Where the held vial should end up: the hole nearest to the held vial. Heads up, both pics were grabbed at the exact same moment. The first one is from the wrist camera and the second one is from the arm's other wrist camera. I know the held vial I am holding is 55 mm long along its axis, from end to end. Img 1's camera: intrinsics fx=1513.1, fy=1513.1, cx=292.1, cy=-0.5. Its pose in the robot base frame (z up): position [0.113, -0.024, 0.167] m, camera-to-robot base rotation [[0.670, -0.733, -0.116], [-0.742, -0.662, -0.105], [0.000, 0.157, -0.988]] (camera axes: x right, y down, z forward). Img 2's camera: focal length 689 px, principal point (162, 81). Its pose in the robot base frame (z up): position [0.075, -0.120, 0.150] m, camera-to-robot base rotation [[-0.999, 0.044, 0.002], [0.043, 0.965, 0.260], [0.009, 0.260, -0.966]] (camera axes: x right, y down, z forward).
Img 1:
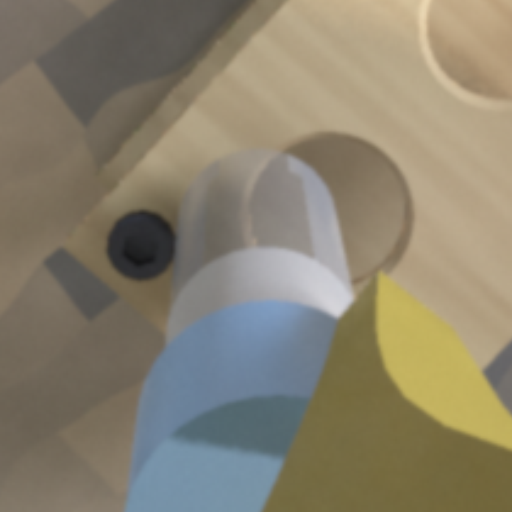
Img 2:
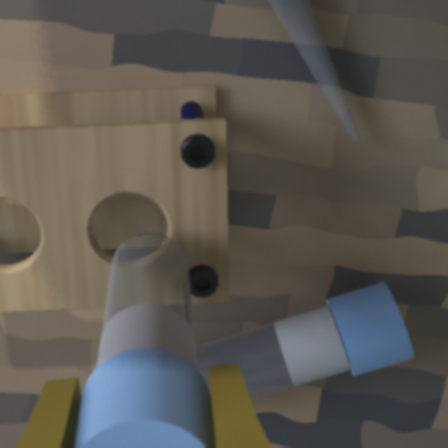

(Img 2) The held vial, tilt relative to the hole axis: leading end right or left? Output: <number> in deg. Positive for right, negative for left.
0.4

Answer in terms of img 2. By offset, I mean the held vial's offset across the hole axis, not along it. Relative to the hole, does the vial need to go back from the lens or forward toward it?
Forward toward the lens, 5.1 mm.

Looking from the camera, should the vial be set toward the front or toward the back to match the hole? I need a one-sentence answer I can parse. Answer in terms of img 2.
It should be set toward the front.

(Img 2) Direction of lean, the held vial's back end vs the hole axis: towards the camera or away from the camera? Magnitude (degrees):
3.1 degrees towards

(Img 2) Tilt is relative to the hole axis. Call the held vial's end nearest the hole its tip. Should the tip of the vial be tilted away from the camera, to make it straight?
No

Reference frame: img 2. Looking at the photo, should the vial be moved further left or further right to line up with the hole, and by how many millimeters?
Further left, 4.3 mm

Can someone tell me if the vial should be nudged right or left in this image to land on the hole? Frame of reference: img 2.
It should be nudged left.

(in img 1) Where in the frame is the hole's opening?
(327, 216)

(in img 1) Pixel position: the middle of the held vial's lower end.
(257, 221)

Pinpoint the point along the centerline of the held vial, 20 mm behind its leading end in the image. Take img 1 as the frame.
(261, 304)

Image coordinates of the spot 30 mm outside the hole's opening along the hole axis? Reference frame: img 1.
(336, 332)

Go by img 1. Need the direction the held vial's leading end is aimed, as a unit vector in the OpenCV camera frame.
[-0.04, -0.19, 0.98]

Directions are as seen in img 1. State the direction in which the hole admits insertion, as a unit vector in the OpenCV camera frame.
[0.00, -0.16, 0.99]

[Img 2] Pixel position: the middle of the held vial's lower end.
(150, 266)

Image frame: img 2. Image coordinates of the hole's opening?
(129, 230)

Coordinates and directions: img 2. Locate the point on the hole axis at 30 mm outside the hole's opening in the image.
(122, 320)

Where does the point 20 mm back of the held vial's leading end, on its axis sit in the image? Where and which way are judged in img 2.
(148, 322)

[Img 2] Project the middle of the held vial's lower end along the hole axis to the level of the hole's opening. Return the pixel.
(150, 254)

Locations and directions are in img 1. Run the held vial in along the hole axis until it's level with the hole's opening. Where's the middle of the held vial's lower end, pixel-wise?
(258, 207)

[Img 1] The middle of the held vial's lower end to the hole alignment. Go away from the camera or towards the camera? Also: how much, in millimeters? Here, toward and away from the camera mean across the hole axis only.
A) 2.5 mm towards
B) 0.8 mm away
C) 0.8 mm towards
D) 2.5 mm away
B
